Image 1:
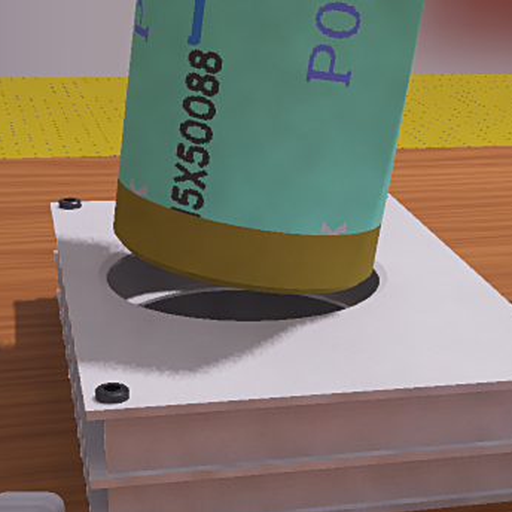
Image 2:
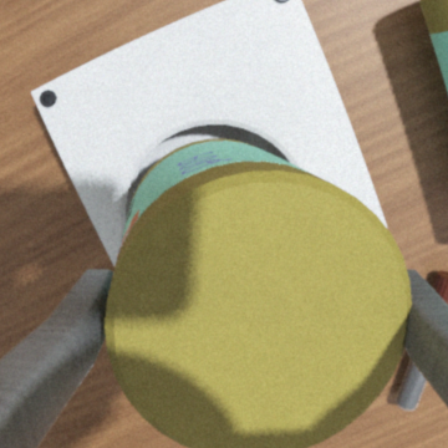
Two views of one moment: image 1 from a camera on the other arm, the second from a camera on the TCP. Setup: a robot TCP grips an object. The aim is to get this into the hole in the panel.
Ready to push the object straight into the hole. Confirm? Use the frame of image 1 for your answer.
Not yet. Swing the object's back end 8° to the left, pivoting on its leading end. Shift the object 2.6 mm further from the camera. Then slide it straight in.
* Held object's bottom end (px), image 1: (244, 253)
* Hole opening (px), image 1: (244, 271)
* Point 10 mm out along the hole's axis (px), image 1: (244, 233)
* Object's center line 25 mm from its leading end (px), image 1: (258, 155)
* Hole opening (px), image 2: (215, 216)
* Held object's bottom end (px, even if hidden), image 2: (216, 226)
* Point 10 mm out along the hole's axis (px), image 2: (214, 223)
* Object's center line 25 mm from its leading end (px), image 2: (224, 242)
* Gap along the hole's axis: 5.6 mm
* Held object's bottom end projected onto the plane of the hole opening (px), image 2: (216, 222)
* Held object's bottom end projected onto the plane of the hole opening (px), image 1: (244, 274)
